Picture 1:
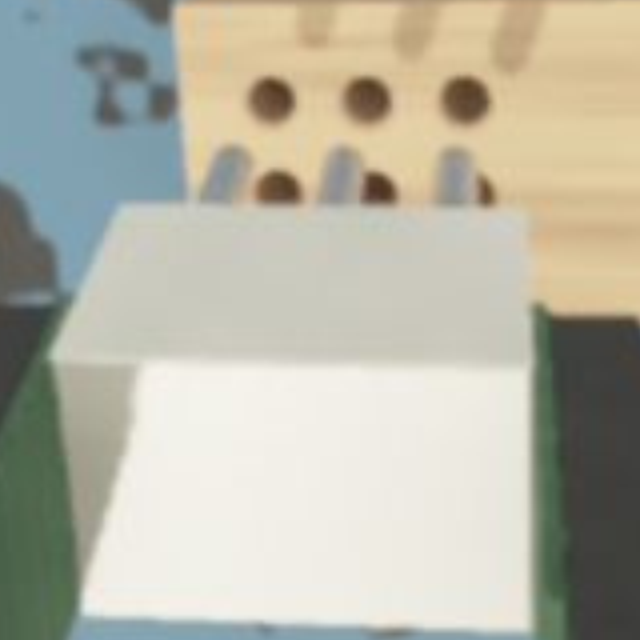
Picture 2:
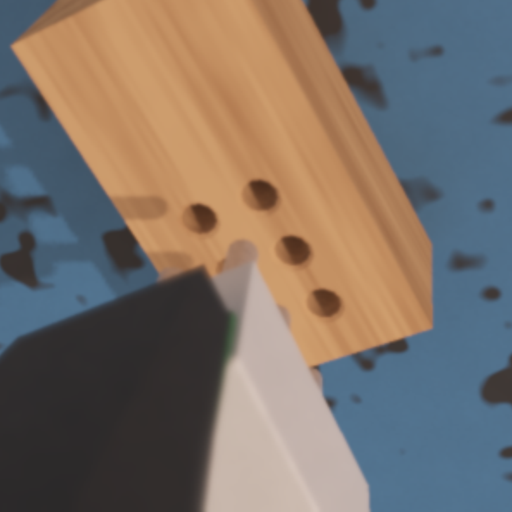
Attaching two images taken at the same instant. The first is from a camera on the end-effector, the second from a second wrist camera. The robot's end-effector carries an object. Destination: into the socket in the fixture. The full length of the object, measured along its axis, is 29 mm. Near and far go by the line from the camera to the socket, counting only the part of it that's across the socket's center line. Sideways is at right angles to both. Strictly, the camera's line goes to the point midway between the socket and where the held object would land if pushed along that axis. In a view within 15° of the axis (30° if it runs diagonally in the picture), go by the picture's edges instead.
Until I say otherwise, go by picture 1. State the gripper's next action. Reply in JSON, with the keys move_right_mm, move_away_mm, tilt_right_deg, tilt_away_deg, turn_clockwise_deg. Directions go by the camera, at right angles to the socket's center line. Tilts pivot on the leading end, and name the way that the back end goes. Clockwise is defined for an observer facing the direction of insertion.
{"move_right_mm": -0.5, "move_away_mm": 0.2, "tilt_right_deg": -8, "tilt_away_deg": -5, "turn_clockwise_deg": -2}
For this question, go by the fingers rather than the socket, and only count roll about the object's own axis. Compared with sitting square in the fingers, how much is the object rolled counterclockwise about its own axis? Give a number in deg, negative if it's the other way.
0
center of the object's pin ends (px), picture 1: (346, 213)
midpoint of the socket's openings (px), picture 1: (369, 149)
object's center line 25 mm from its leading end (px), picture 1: (304, 451)
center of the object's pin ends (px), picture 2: (241, 330)
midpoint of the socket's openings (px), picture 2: (261, 263)
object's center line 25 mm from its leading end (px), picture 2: (212, 494)
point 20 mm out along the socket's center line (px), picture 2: (231, 381)
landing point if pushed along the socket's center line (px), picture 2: (259, 260)
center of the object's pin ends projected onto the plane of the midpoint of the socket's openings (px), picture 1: (375, 149)
